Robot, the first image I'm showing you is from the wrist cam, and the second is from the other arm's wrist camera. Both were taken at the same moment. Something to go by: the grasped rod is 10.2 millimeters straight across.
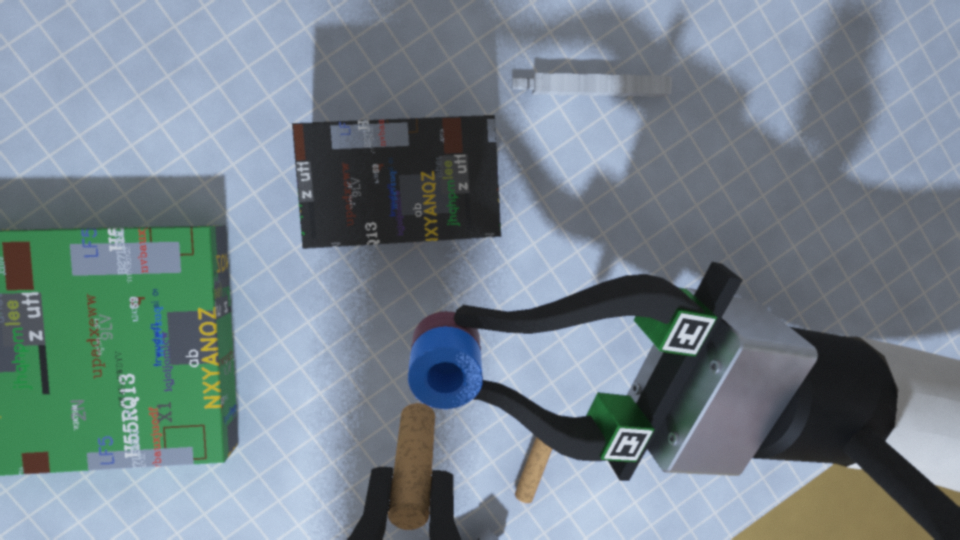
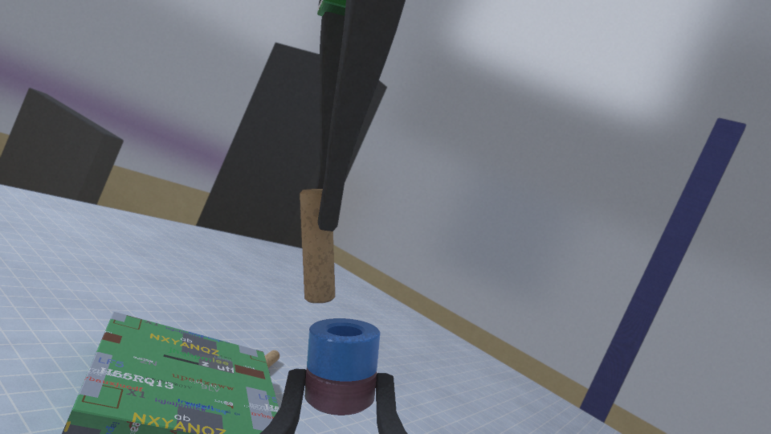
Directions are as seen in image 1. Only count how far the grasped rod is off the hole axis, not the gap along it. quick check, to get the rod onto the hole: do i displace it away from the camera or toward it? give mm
toward the camera, 7 mm
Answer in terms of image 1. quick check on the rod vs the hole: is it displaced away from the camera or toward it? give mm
away from the camera, 7 mm
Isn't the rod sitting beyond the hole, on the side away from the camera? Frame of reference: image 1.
Yes
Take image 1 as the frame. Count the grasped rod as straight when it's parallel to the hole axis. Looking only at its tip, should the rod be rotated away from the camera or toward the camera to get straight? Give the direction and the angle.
Away from the camera, 6°
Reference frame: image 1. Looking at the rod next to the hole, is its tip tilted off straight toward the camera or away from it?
Its tip is tilted off toward the camera.
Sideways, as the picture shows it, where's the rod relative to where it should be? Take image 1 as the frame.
Too far left
